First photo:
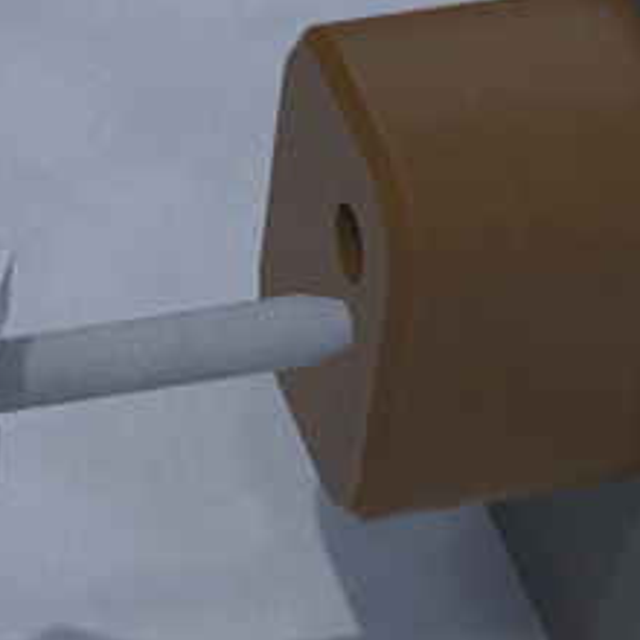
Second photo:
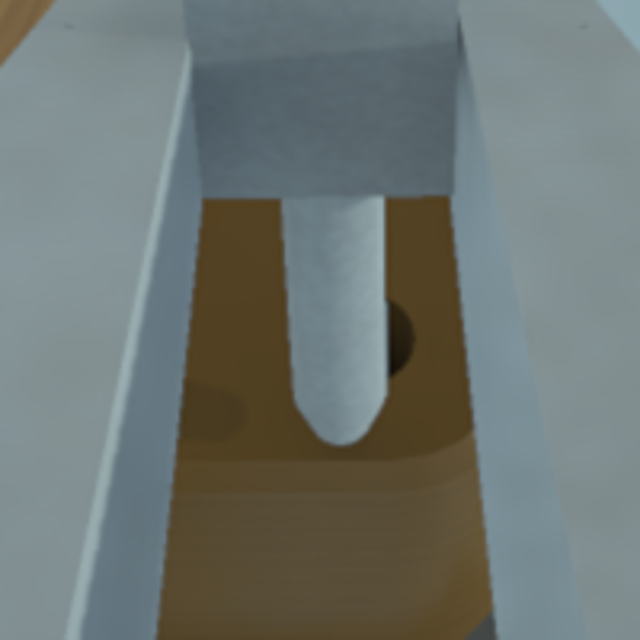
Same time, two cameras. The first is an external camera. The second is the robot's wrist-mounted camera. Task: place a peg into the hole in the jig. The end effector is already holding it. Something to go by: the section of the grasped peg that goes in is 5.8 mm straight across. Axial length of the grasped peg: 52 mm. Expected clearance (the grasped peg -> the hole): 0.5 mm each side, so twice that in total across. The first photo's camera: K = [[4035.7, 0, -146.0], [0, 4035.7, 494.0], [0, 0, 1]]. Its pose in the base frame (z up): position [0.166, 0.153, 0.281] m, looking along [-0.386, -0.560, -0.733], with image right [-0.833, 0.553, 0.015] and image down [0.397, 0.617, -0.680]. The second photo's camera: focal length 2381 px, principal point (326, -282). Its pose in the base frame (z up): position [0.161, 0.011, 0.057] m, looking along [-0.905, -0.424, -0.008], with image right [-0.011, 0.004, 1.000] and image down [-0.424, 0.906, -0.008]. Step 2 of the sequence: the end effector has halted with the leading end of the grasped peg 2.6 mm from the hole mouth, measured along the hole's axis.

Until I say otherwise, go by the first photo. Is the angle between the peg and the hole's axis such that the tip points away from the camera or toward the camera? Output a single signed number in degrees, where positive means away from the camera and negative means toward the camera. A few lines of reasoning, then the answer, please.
Tip at (344, 323)
20 mm back along its center line: (100, 361)
If it were straight, that would be at (101, 362)
The difference has a component of 1.4 px away from the camera
At about 2.97 px/mm, that's 1.4 / 2.97 = 0.5 mm
Its back end leans asin(0.5 / 20) = 1° that way, so its tip points toward the camera
=> -1
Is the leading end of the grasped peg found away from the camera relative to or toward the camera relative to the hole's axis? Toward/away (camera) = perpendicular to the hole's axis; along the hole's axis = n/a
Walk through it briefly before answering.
The first photo: tip at (344, 323), hole at (349, 243)
The second photo: tip at (340, 417), hole at (364, 337)
Let g be the gap along the axis, d the offset away from the first photo's camera, and s the offset downward in the first photo
s ≈ 6.3 mm
In the first photo it looks 1.3 mm out along the axis: 0.96 g + 0.29 d = 1.3
In the second photo it looks -1.5 mm across the axis (right is positive): -0.73 d - 0.69 s = -1.5
Solving: g = 2.5 mm, d = -3.9 mm
=> toward
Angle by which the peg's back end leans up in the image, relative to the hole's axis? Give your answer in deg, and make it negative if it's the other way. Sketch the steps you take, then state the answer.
Tip at (344, 323)
20 mm back along its center line: (100, 361)
If it were straight, that would be at (101, 362)
The difference has a component of 1.7 px up in the image
At about 12.74 px/mm, that's 1.7 / 12.74 = 0.1 mm
Its back end leans asin(0.1 / 20) = 0° that way
=> 0
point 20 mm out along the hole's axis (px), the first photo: (109, 280)
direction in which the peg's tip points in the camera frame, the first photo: [0.98, -0.15, 0.15]
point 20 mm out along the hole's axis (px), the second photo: (364, 164)
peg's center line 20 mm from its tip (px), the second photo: (333, 236)
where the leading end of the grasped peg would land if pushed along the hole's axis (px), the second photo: (341, 437)
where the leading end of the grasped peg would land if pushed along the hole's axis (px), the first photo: (375, 318)
